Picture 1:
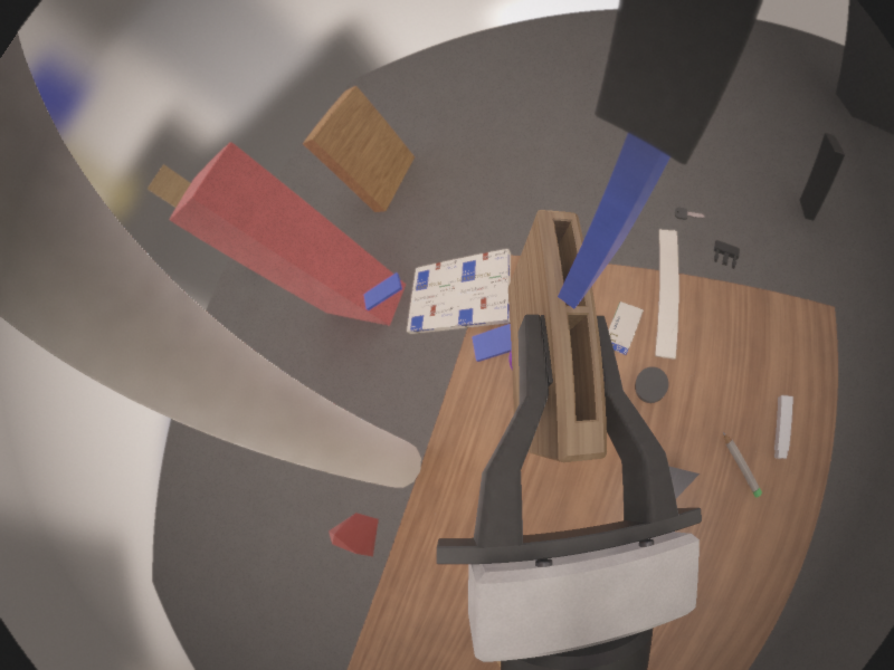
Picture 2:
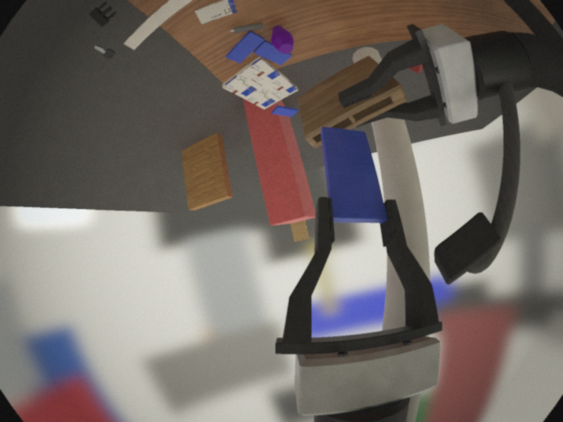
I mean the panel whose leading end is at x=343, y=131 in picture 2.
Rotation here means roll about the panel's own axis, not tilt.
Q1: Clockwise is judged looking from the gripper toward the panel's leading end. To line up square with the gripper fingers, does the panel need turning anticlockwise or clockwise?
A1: Anticlockwise

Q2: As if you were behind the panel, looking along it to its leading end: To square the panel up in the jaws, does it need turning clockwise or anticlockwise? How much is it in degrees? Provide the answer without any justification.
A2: Anticlockwise, 2.5 degrees
